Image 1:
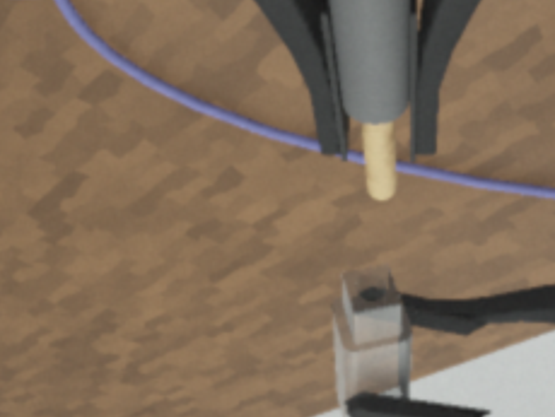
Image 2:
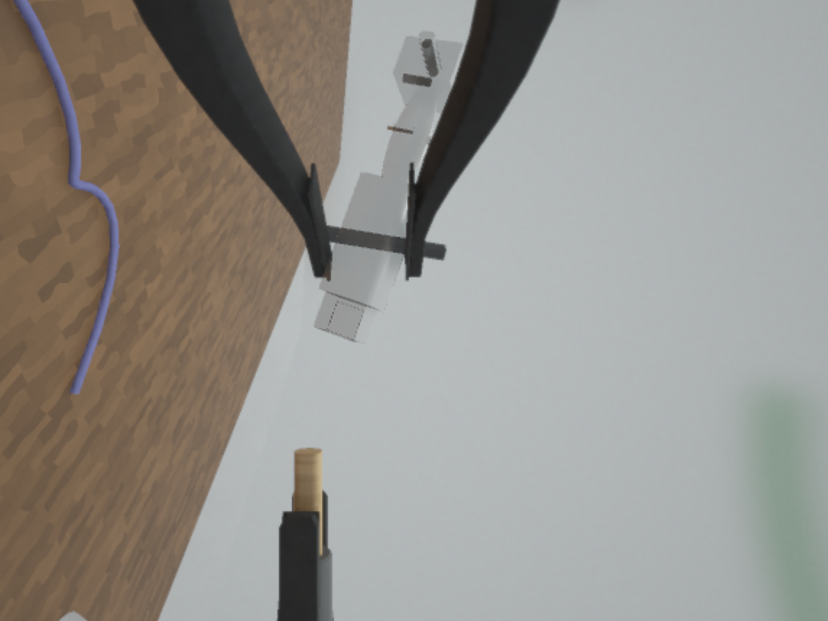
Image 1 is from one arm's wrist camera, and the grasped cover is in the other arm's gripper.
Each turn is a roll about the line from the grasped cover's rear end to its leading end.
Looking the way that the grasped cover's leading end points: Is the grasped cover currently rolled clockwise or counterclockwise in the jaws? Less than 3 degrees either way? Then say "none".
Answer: Clockwise
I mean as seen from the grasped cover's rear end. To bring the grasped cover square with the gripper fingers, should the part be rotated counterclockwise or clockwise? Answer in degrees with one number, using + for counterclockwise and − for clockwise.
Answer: 16
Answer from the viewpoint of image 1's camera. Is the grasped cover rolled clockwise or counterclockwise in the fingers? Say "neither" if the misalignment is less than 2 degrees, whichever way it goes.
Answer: Counterclockwise
